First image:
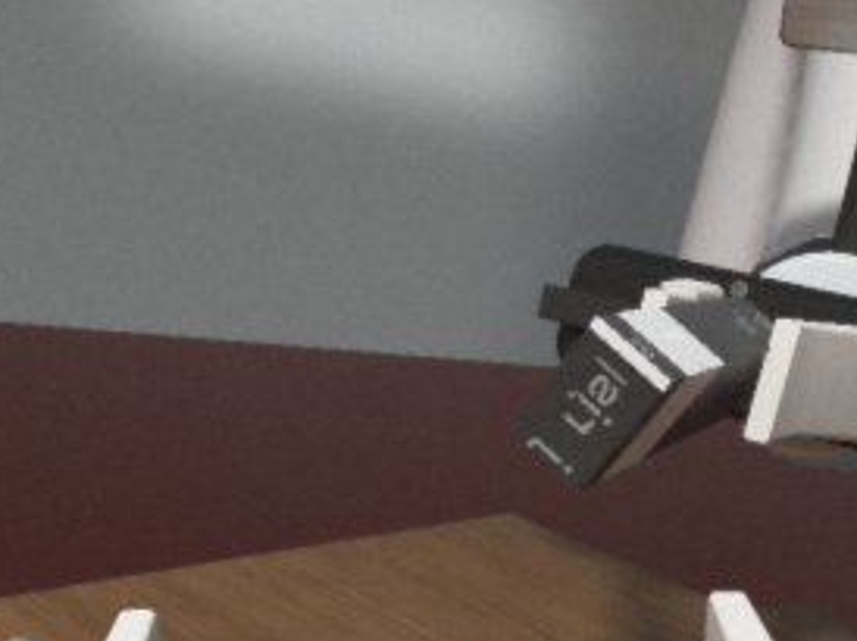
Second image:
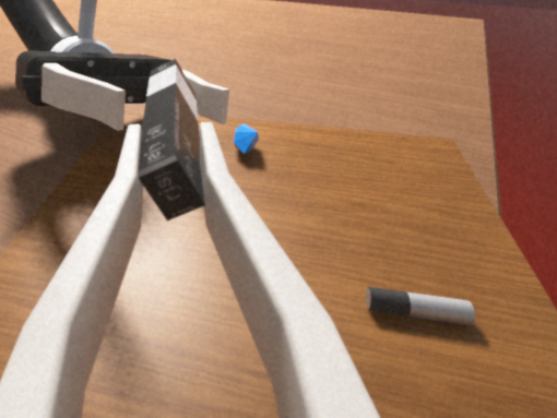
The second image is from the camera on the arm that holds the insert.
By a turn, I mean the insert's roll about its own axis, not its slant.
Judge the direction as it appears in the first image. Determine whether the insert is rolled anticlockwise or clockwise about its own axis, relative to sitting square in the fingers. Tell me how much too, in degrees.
clockwise, 27°
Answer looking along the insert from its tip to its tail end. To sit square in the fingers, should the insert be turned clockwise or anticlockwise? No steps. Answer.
anticlockwise
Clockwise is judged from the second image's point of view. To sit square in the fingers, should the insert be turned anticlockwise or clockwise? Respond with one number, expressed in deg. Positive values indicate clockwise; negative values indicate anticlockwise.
27
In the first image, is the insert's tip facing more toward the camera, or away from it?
toward
